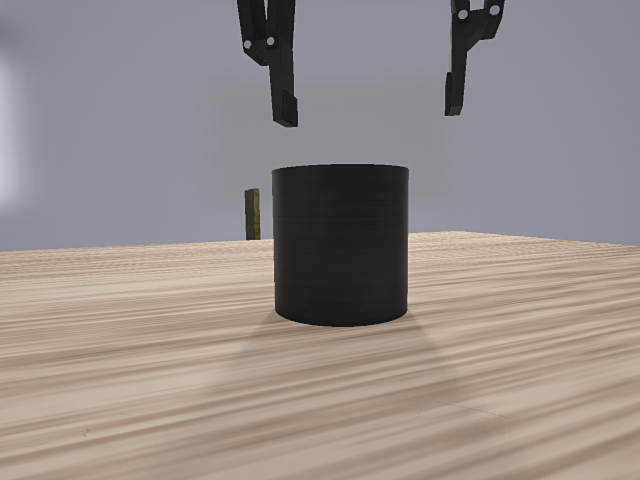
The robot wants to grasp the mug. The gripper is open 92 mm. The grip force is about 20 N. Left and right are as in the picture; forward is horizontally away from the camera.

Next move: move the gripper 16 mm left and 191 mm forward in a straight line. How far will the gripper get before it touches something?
All the way
